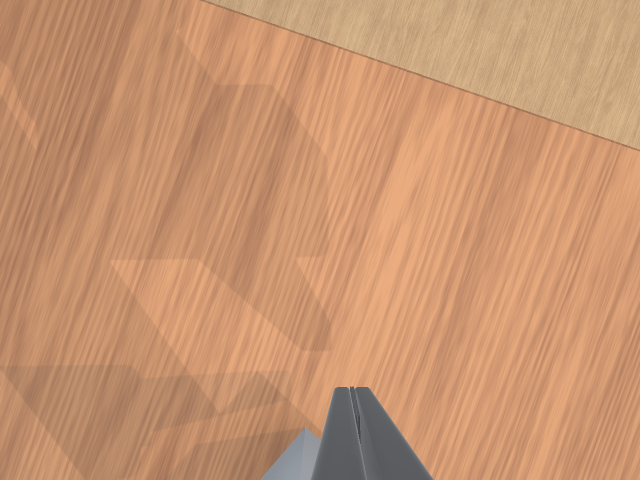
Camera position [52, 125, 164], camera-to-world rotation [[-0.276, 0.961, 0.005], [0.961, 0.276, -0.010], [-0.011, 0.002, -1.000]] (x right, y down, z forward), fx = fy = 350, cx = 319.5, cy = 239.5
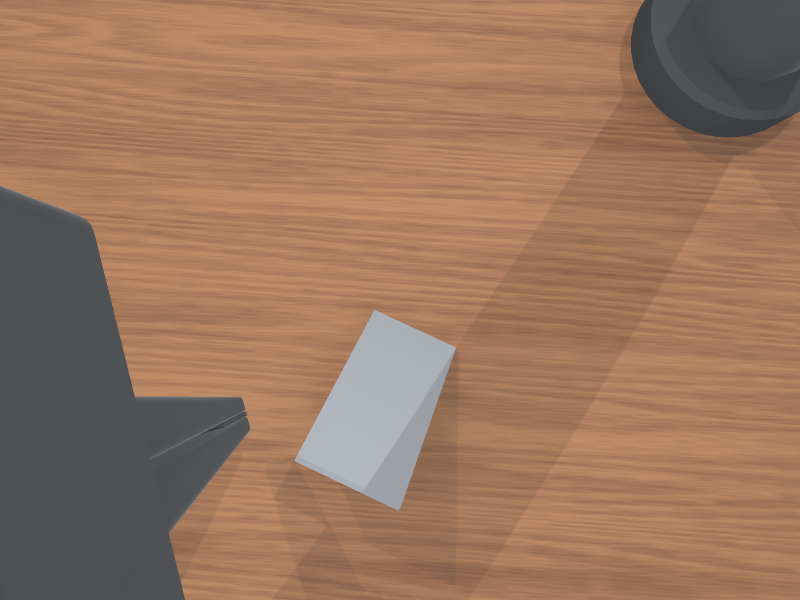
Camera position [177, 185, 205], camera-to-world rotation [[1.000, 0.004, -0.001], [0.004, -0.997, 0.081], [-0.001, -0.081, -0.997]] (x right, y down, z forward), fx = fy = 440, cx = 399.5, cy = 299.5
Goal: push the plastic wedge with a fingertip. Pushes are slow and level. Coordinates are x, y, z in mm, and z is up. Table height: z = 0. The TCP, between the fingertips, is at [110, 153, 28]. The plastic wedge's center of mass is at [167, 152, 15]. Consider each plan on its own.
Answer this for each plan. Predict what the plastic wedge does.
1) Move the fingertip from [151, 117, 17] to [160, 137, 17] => It slides along with almost no turn.
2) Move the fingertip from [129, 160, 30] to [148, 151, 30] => It slides, and turns counterclockwise by about 10° (seen from above).
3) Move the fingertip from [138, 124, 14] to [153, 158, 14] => It slides, and turns clockwise by about 40° (seen from above).
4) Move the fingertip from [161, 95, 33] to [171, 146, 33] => It slides, and turns counterclockwise by about 20° (seen from above).
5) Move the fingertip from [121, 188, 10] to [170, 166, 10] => It slides, and turns clockwise by about 35° (seen from above).
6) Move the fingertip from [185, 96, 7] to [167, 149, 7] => It slides along with almost no turn.
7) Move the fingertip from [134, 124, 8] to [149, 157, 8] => It slides, and turns clockwise by about 40° (seen from above).
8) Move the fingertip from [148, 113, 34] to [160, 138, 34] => It slides along with almost no turn.
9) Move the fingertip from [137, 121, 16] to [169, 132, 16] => It slides, and turns counterclockwise by about 20° (seen from above).
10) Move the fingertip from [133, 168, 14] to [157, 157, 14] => It slides along with almost no turn.
